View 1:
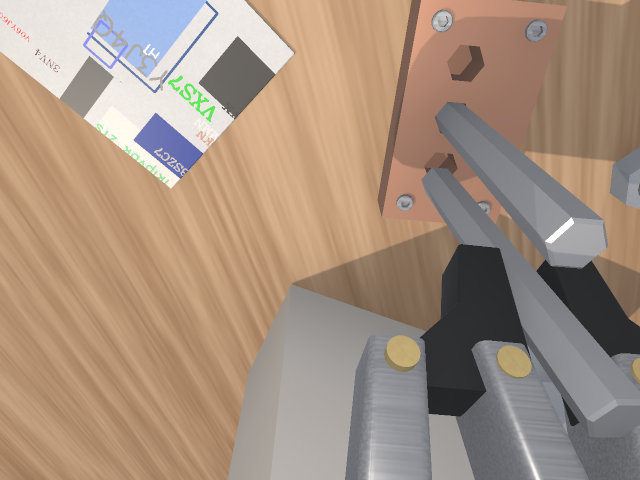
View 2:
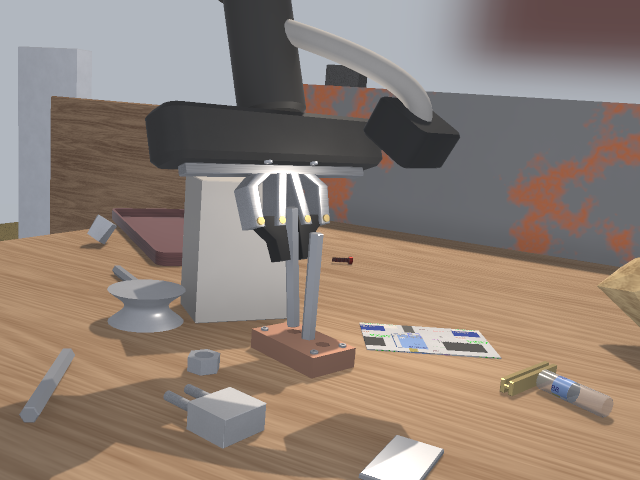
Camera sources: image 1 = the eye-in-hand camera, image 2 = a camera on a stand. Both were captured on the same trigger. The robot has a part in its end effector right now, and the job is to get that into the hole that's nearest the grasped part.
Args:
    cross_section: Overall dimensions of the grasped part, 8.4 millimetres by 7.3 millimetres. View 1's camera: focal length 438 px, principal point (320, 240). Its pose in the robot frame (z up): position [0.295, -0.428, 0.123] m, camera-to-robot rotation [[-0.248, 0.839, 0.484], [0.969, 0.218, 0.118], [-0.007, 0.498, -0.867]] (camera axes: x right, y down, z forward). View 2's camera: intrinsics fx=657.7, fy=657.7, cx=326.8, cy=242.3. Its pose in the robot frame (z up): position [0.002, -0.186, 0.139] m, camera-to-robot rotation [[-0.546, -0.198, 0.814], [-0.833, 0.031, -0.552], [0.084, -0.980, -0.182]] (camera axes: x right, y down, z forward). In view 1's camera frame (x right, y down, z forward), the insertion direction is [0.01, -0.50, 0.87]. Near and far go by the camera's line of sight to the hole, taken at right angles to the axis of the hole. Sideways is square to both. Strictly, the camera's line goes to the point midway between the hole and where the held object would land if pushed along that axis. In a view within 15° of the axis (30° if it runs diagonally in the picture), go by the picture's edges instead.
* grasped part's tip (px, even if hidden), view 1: (435, 180)
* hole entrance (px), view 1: (440, 167)
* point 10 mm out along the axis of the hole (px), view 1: (450, 181)
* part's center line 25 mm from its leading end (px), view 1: (471, 227)
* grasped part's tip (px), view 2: (293, 325)
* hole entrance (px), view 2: (294, 331)
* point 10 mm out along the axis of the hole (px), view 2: (295, 315)
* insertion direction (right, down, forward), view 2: [-0.08, 0.98, 0.18]
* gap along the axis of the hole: 2.7 mm
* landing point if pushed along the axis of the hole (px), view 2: (292, 329)
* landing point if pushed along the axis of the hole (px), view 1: (433, 176)
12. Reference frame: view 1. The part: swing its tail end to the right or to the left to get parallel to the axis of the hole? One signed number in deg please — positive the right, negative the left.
-3
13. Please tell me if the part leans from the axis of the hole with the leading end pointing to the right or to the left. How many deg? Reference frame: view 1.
3 degrees left
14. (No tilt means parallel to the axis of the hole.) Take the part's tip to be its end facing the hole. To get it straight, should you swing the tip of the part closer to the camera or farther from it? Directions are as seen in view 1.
farther
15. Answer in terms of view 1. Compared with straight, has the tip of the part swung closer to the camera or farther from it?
closer
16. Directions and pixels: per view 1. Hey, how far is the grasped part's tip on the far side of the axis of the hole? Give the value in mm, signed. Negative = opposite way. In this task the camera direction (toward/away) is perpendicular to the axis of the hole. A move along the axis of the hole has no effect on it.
1.1
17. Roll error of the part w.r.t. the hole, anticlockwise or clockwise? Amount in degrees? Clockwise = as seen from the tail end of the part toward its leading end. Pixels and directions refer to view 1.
1 degree clockwise
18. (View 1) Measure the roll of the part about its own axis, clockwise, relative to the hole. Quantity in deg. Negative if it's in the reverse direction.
1
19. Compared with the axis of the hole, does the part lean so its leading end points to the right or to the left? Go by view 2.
right
